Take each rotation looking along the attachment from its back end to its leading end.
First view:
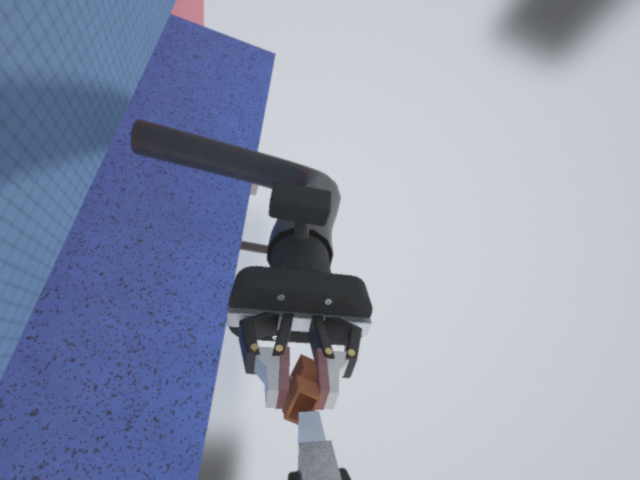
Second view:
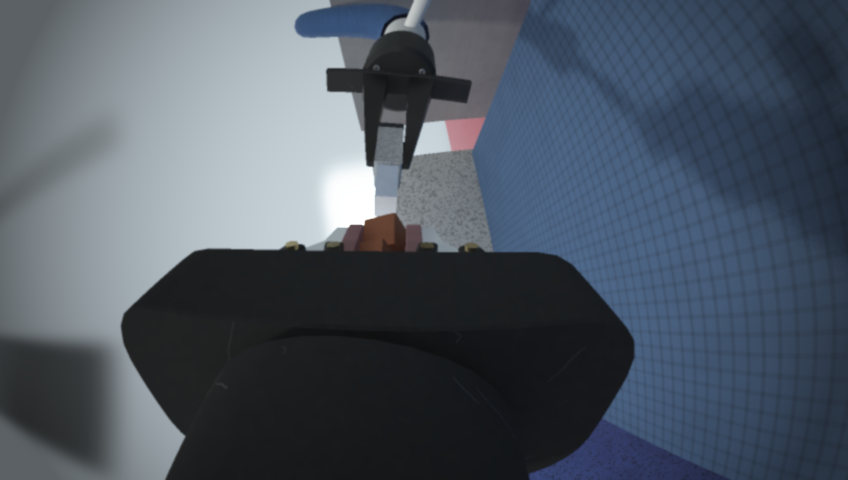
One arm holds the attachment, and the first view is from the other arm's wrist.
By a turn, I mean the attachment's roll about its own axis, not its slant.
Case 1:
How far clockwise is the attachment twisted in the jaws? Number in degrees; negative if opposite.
-21
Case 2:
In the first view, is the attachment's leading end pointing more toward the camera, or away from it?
toward
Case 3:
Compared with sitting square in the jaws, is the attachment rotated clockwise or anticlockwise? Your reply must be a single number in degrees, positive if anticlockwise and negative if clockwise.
21
